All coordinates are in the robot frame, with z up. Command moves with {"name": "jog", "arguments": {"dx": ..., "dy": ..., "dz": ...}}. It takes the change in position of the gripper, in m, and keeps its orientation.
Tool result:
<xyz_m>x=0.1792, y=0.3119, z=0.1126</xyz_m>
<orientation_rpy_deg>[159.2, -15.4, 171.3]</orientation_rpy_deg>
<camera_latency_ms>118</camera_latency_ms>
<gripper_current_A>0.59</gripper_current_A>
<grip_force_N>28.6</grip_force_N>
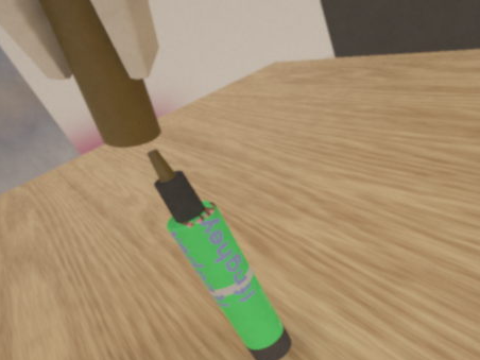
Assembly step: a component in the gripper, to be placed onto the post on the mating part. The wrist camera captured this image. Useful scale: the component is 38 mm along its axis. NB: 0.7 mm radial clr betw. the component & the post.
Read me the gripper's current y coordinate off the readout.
0.3119
